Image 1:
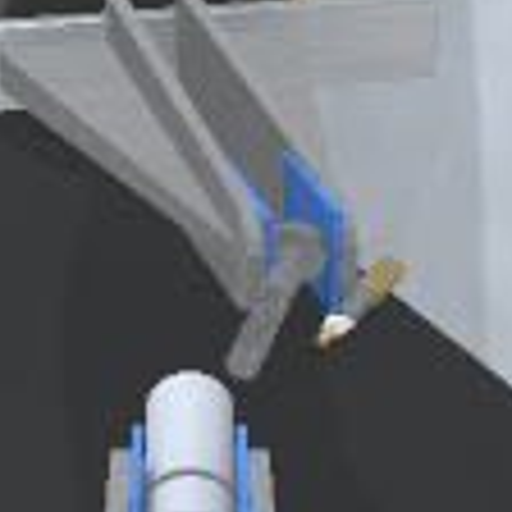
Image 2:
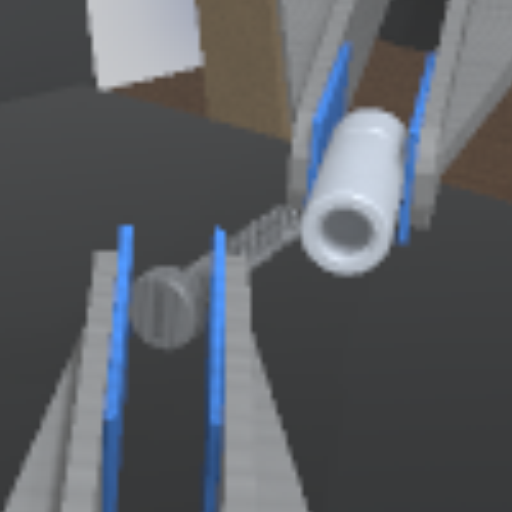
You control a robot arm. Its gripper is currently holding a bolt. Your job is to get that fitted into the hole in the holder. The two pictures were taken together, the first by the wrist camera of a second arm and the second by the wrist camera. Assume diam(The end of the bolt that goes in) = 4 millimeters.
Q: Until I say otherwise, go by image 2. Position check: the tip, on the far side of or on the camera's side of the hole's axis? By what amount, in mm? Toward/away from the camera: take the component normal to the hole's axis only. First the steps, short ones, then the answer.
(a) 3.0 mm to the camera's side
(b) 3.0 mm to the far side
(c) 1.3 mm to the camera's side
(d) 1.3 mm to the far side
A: Image 2: tip at [284, 223], hole at [344, 235]
Image 1: tip at [241, 366], hole at [189, 406]
Let g be the gap along the axis, d the offset away from image 2's camera, and s the offset to the right in image 2
s ≈ -6.4 mm
In image 2 it looks 0.5 mm out along the axis: 0.44 g + 0.9 d + 0.03 s = 0.5
In image 1 it looks 4.6 mm out along the axis: 0.58 g - 0.8 d - 0.17 s = 4.6
Solving: g = 4.2 mm, d = -1.3 mm
=> c
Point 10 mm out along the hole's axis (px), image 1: [189, 357]
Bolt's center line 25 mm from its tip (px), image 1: [296, 253]
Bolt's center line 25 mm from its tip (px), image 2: [168, 306]
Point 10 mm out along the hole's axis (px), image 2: [332, 276]
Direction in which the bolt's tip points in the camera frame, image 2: [0.51, -0.31, 0.80]
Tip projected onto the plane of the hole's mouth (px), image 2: [291, 206]
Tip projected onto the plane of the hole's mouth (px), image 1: [242, 387]
